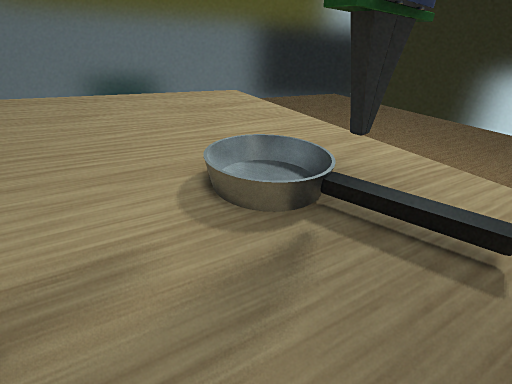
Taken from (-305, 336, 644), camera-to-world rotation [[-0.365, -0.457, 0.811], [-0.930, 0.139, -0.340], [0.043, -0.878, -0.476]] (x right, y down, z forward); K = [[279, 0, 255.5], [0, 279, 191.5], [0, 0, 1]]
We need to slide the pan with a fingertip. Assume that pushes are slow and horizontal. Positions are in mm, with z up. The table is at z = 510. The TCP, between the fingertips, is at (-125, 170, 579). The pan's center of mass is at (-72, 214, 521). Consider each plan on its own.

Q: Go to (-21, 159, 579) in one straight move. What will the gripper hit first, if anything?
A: Nothing

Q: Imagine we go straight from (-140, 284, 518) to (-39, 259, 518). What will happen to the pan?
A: It slides, and turns clockwise by about 50° (seen from above).

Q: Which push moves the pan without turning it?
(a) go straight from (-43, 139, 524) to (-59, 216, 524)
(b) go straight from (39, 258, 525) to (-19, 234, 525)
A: (b)
